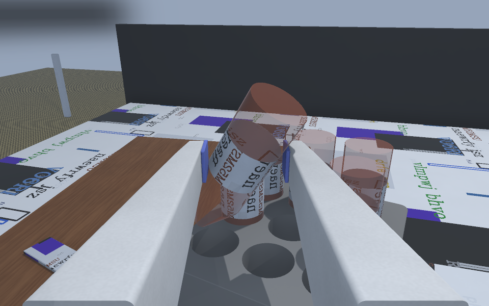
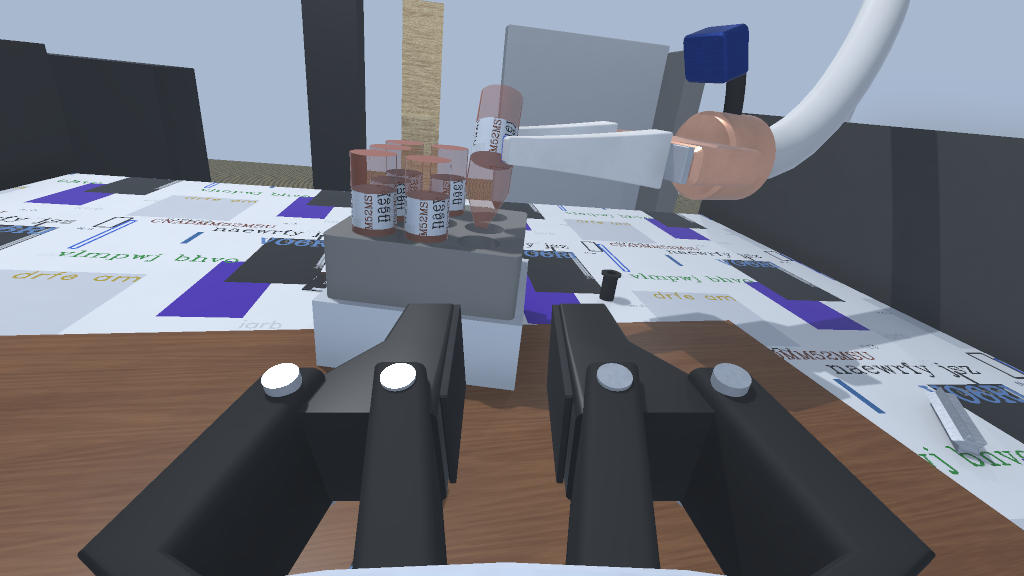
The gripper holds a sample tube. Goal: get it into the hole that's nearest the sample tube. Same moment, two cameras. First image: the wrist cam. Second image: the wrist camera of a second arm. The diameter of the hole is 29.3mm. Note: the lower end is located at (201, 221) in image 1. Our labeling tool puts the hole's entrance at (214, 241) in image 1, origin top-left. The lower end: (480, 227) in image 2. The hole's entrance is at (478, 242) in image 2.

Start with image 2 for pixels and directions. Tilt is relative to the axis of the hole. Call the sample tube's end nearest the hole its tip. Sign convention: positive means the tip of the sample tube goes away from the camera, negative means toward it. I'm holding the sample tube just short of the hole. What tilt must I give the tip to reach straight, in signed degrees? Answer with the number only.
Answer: 31.3

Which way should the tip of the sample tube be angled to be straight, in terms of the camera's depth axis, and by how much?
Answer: Away from the camera, 31.3°

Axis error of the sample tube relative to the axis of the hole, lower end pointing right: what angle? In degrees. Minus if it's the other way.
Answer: -4.7

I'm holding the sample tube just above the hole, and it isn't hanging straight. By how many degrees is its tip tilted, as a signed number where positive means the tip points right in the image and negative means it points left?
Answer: -4.7°

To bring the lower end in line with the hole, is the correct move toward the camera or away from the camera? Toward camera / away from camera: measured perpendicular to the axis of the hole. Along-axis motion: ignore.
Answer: away

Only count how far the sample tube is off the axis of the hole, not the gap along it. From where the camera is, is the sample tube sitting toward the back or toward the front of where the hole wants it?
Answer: front

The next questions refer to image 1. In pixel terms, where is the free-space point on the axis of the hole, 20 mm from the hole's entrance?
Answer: (213, 212)

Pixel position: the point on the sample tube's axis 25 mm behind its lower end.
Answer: (218, 196)

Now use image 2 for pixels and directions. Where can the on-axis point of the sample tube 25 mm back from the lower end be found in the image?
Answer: (486, 190)

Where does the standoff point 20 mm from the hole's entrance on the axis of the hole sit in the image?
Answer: (480, 212)

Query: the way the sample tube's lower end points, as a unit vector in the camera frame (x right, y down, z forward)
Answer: [-0.15, 0.98, -0.15]

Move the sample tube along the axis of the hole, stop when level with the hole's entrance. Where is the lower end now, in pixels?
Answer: (479, 246)

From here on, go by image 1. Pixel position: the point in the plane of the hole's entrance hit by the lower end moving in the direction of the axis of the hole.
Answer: (202, 239)
